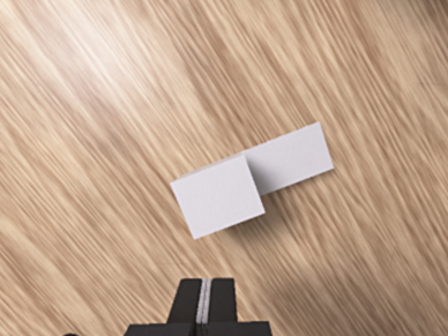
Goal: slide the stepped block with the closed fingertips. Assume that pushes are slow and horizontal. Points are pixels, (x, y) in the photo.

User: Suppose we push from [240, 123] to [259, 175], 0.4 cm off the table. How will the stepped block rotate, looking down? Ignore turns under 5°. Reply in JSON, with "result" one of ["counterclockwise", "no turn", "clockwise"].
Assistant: {"result": "clockwise"}
